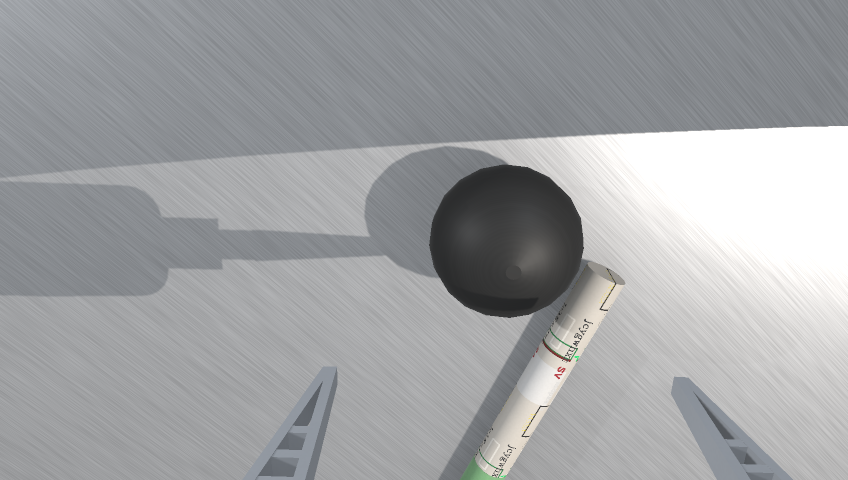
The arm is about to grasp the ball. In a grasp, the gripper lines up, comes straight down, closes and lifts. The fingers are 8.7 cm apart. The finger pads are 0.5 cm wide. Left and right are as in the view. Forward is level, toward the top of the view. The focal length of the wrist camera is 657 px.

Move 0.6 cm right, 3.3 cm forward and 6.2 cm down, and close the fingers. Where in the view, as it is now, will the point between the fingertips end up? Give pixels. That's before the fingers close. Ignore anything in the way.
(508, 188)

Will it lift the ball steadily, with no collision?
No
